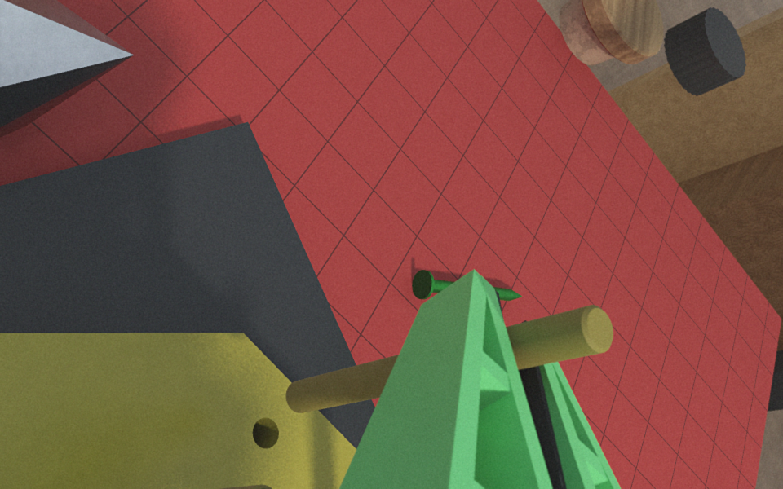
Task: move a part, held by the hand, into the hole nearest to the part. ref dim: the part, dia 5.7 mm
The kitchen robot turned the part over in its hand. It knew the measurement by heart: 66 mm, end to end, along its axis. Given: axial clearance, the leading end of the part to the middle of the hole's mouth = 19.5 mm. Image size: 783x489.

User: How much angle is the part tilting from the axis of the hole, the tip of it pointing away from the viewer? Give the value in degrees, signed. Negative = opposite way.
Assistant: 1

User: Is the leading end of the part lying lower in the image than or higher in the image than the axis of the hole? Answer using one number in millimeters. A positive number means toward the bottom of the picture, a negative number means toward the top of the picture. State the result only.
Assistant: -5.2

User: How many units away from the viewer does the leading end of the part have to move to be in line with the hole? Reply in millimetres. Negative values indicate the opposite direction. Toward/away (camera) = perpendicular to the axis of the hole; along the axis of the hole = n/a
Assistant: 4.2

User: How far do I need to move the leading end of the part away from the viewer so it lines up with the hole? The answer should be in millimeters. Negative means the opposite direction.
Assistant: 4.2

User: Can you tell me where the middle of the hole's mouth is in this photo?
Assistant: (265, 433)

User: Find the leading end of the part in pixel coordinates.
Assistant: (298, 397)

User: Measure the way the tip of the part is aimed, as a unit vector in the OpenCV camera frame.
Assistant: [-0.62, 0.26, 0.74]

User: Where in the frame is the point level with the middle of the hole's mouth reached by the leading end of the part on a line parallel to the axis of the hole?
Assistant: (242, 410)

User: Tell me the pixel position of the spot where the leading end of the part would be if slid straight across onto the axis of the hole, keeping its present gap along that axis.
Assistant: (323, 422)
